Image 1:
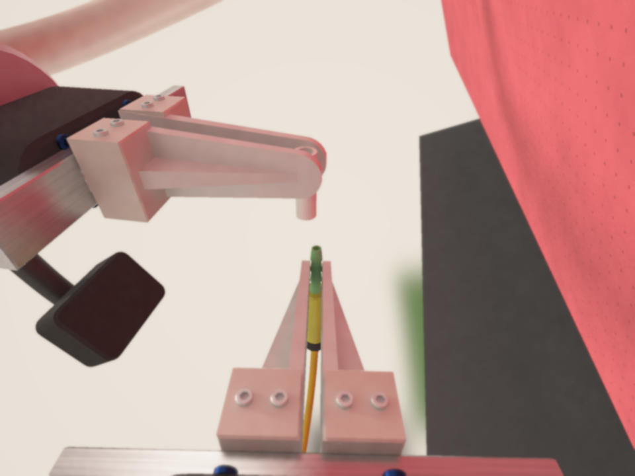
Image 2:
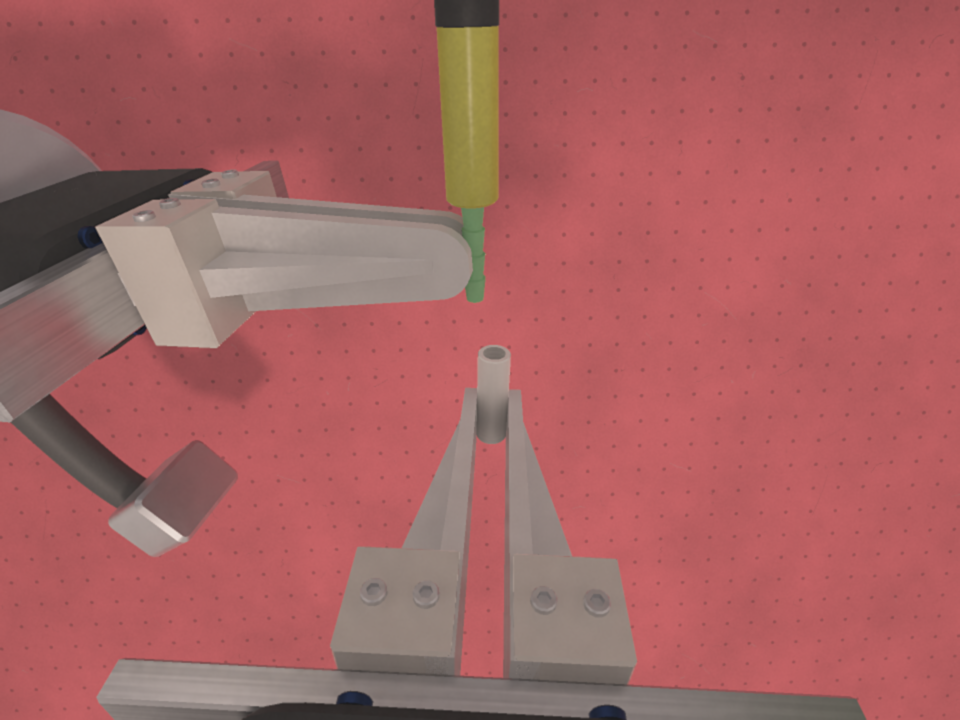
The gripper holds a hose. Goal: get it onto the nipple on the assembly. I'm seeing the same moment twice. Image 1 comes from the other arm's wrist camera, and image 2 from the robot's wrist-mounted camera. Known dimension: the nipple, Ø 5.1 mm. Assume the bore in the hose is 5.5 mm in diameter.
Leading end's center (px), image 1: [306, 215]
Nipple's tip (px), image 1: [316, 248]
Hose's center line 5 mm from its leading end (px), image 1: [305, 204]
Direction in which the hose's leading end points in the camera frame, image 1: [-0.01, 0.77, 0.63]
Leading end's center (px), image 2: [494, 353]
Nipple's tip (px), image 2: [475, 298]
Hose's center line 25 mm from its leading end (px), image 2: [491, 431]
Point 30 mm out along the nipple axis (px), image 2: [477, 398]
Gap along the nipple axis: 12 mm
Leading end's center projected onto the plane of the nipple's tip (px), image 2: [494, 309]
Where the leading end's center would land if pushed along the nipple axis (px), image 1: [306, 240]
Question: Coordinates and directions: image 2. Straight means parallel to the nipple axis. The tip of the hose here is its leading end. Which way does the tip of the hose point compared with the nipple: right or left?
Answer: Right
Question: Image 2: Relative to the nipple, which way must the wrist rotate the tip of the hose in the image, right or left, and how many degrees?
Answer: Left, 2.1 degrees
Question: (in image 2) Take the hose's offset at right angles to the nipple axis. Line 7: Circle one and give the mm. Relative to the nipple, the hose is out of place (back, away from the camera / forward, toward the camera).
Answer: Forward, toward the camera, 5 mm
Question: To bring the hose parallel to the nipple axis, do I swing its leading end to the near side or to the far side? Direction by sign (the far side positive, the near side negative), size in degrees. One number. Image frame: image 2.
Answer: 0.0
